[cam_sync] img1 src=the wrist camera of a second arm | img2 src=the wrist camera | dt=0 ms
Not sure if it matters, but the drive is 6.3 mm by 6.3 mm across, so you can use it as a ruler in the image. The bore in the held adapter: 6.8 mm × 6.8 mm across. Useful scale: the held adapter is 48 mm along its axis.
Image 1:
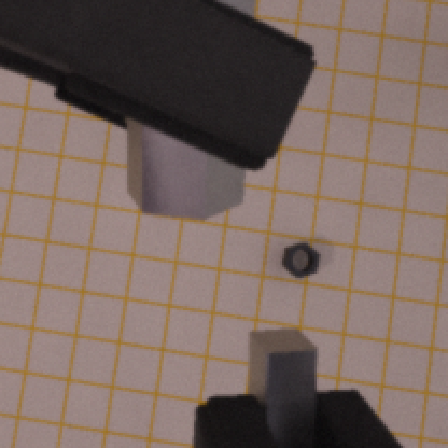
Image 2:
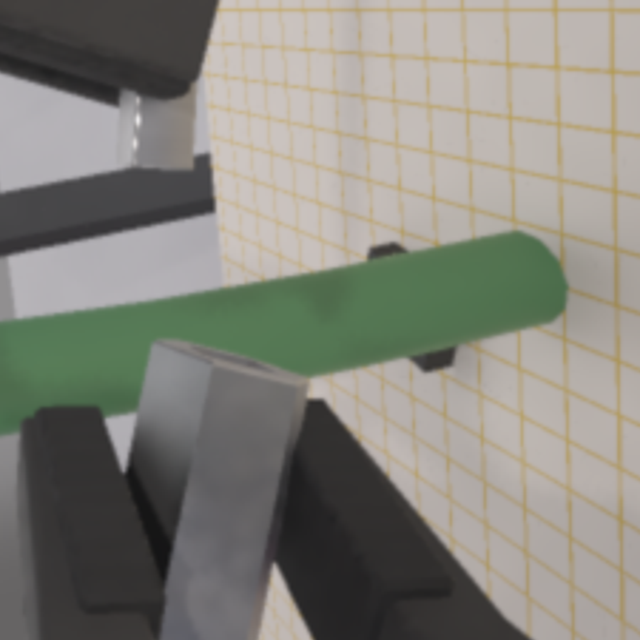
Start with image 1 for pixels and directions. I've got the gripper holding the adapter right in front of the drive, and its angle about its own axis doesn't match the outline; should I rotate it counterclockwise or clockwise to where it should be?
Rotate it 5° clockwise.
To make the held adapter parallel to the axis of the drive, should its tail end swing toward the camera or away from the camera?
away
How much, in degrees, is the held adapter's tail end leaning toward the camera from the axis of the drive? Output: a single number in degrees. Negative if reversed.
9
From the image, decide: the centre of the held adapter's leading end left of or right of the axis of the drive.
left
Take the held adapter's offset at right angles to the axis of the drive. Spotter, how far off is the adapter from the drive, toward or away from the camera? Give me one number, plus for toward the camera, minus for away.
-1 mm
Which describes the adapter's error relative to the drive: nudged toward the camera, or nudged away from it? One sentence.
It's nudged away from the camera.
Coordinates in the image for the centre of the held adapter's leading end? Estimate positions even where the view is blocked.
[183, 198]
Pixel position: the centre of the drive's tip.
[282, 340]
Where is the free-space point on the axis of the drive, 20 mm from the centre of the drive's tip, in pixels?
[286, 177]
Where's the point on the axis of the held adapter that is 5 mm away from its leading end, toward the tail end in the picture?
[184, 159]
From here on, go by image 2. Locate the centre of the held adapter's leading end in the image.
[231, 358]
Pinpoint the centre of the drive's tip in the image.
[153, 166]
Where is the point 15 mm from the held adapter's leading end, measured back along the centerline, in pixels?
[196, 527]
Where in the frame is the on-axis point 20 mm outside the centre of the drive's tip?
[141, 362]
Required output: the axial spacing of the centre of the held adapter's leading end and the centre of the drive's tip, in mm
17
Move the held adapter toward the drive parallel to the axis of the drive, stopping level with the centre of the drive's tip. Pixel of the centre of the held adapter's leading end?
[241, 169]
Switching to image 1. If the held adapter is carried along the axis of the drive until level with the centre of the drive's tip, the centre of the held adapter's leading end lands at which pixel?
[183, 330]
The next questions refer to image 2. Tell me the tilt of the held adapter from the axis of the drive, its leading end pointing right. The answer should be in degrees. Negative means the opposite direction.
9
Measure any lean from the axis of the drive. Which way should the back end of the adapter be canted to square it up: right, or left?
It should be canted right.
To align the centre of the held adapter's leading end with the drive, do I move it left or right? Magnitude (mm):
8 mm left
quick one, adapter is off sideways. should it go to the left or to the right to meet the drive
to the left
